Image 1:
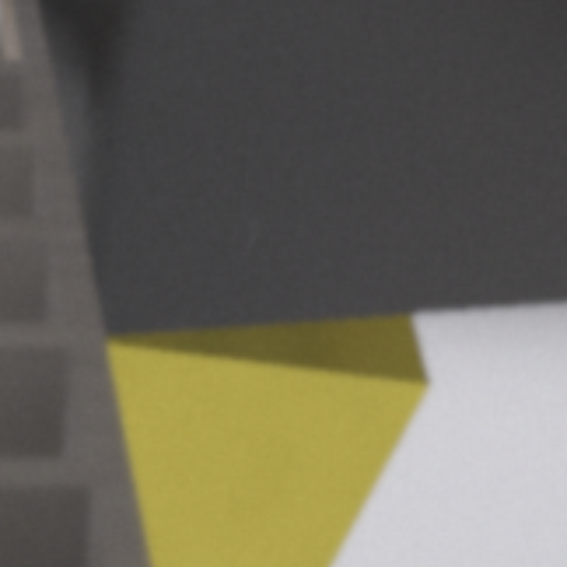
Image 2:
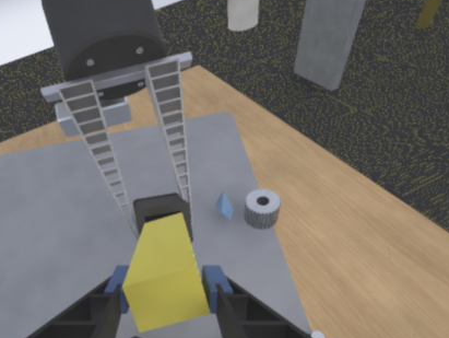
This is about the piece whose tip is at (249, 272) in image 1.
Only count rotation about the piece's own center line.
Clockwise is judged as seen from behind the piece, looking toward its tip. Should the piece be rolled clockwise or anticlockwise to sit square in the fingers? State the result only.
clockwise

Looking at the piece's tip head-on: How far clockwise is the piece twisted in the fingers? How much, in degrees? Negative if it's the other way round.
17

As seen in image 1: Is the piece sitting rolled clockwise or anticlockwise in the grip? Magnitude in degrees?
clockwise, 17 deg

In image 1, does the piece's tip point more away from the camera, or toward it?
toward
